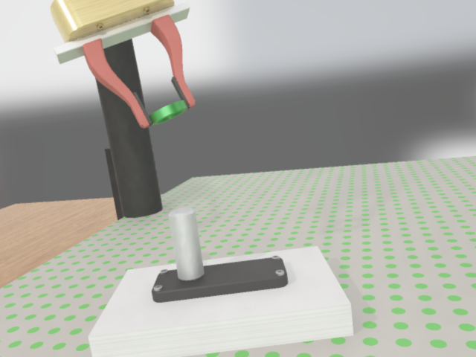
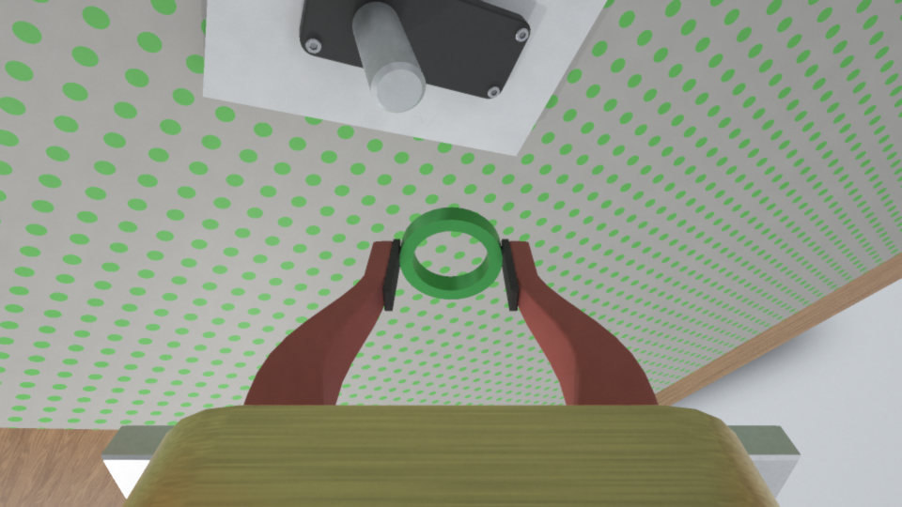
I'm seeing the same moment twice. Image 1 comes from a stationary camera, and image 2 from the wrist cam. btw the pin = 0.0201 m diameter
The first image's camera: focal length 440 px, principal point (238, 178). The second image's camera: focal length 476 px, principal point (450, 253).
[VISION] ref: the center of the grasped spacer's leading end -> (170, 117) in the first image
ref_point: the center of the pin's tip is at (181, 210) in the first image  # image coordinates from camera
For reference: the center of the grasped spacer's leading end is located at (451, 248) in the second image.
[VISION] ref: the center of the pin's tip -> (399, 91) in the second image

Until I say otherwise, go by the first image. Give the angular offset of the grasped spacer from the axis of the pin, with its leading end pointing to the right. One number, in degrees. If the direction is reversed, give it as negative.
17
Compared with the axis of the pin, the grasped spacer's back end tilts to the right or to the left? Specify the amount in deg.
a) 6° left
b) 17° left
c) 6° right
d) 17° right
b
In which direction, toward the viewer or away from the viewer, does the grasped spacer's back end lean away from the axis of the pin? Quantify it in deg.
8° away
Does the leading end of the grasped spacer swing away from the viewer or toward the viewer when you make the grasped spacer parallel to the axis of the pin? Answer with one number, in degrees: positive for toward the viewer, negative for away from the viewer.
-8
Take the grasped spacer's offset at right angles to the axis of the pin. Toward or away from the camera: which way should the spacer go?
Away from the camera
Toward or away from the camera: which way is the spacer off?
Toward the camera
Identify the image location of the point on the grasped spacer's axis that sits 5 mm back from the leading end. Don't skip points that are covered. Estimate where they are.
(167, 110)
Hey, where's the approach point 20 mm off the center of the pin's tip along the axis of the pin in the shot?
(177, 184)
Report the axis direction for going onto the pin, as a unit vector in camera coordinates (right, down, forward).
[0.12, 0.98, 0.18]
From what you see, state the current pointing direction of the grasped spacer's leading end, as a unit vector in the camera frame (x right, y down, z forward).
[0.43, 0.90, 0.08]
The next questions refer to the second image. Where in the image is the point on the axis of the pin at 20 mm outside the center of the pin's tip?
(411, 123)
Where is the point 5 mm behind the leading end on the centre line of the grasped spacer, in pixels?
(451, 259)
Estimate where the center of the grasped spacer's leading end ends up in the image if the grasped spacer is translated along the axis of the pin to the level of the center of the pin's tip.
(402, 109)
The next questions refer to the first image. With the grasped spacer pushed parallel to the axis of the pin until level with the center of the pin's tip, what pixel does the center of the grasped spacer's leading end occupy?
(184, 212)
